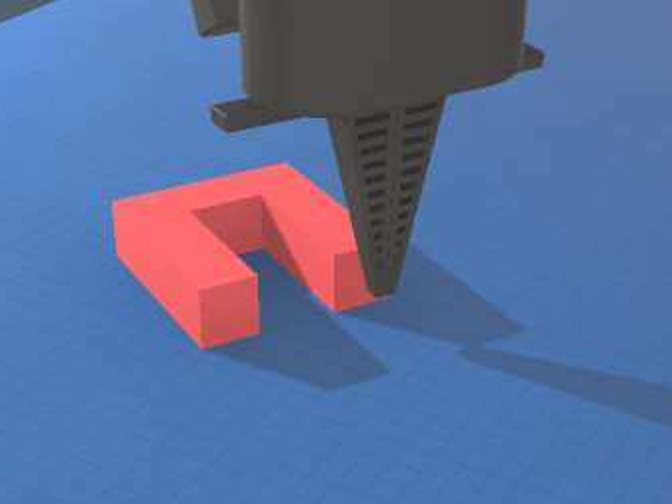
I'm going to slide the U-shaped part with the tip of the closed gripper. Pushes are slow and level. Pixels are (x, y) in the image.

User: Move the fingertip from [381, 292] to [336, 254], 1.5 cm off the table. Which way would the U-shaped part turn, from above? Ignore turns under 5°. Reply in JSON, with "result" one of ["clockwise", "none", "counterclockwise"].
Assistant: {"result": "counterclockwise"}
